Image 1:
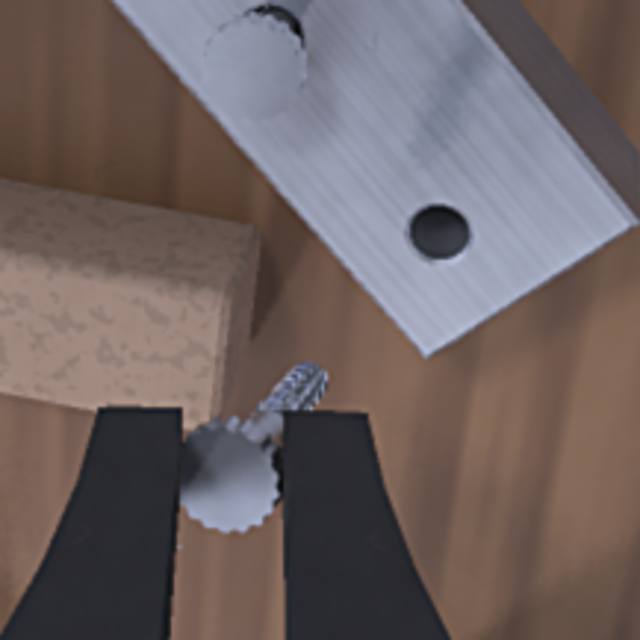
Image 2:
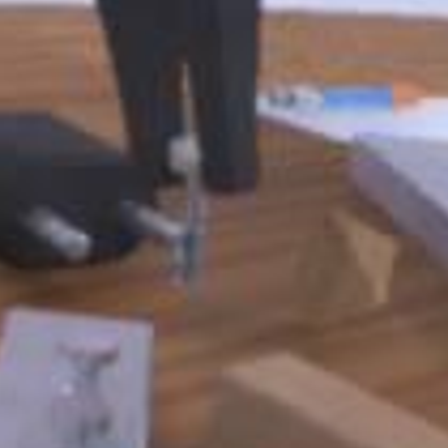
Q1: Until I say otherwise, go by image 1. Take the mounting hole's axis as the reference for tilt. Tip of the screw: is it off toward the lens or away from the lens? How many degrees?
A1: Away from the lens, 9.6°

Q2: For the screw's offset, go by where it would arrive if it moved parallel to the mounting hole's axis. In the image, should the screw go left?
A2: No

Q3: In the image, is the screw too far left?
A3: Yes

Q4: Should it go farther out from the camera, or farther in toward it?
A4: Farther in toward the camera, 10 mm.

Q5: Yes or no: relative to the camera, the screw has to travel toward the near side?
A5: Yes

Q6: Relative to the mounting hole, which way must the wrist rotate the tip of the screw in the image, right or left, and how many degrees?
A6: Left, 8.8 degrees

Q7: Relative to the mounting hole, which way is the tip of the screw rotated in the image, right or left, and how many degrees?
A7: Right, 8.8 degrees

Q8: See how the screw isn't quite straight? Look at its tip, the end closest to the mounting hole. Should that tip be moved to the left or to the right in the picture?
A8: Left
